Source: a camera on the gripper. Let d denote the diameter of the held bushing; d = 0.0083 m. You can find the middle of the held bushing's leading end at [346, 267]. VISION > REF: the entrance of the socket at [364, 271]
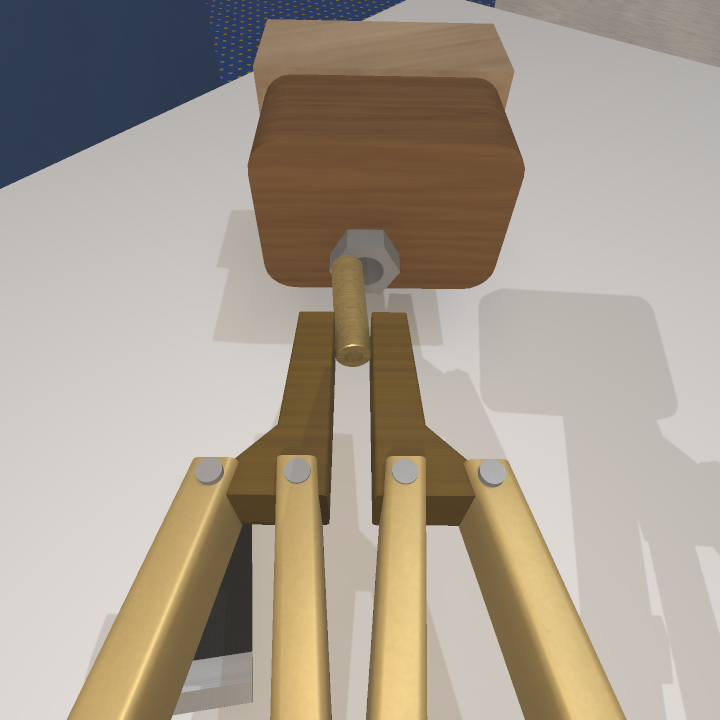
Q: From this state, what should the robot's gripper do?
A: Swing the held bushing's rear end 4° left, pivoting on its tip. Shift the held bushing 4.9 mm right and 4.6 mm farther from the camera. Then slide it straight in.
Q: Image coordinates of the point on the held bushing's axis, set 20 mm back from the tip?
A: [351, 322]
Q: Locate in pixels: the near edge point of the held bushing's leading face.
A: [346, 255]
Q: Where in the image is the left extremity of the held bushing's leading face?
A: [331, 268]
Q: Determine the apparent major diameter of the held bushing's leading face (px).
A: 31
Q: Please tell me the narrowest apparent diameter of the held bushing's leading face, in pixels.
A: 23
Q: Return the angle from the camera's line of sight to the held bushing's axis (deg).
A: 41
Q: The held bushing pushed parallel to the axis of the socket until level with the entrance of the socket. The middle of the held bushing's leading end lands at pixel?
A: [347, 258]
